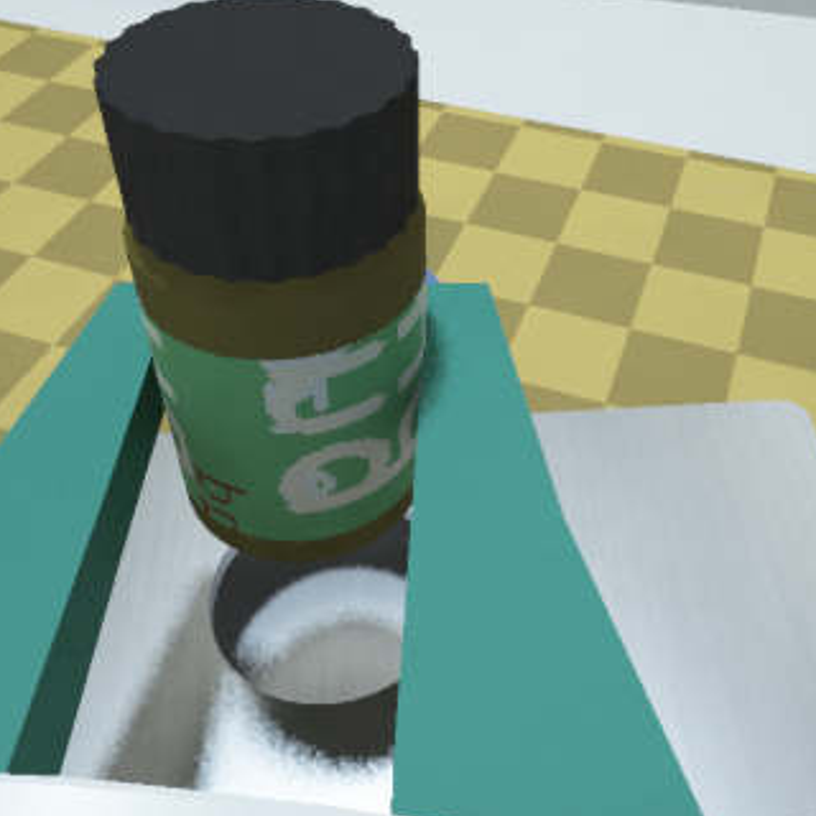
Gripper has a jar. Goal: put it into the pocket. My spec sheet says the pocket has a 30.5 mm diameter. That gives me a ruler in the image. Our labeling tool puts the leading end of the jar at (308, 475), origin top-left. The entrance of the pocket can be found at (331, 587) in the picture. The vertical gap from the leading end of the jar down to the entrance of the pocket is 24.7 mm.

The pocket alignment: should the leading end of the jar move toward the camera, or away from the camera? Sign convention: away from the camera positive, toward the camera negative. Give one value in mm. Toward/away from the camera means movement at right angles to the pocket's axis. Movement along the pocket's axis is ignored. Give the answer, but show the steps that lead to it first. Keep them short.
Leading end at (308, 475), pocket at (331, 587)
Gap along the axis ≈ 24.7 mm
Pushed straight in, it lands at (330, 595)
Its miss has a component of 7.4 px toward the camera
Scale that way ≈ 6.92 px/mm
Offset = 7.4 / 6.92 = 1.1 mm
Answer: 1.1

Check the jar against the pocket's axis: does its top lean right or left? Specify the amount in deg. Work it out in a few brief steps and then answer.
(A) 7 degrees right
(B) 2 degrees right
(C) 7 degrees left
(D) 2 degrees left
Leading end at (308, 475)
30 mm back along its center line: (282, 252)
If it were straight, that would be at (270, 262)
The difference has a component of 13.8 px right
At about 11.7 px/mm, that's 13.8 / 11.7 = 1.2 mm
Its top leans asin(1.2 / 30) = 2° that way, so its leading end points left
Answer: B

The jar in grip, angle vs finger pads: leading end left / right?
Left

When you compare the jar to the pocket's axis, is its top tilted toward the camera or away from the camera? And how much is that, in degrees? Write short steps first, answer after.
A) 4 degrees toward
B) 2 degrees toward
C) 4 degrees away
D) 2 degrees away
If it were straight, the jar would be seen about 38° from end-on
It's seen about 40° from end-on
Its top leans 40 - 38 = 2° away from the camera, so its leading end points toward the camera
Answer: D

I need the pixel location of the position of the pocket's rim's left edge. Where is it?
(209, 614)

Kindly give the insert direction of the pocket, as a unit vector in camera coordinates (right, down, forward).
[0.00, 0.71, 0.70]

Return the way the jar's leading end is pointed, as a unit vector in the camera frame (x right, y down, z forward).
[-0.03, 0.74, 0.67]
